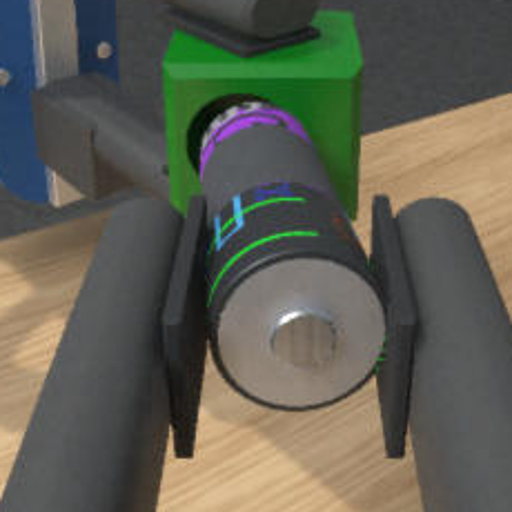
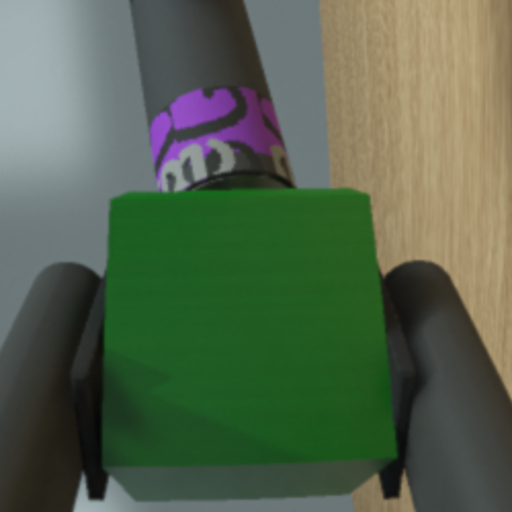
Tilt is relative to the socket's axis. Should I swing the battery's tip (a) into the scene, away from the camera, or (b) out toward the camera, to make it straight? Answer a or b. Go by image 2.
a

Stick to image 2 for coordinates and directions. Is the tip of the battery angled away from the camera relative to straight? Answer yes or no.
no

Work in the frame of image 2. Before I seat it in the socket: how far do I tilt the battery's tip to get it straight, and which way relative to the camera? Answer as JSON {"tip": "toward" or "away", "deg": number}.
{"tip": "away", "deg": 6}

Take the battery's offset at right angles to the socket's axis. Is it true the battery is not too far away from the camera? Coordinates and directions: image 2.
No

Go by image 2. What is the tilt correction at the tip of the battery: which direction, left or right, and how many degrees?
Left, 9°
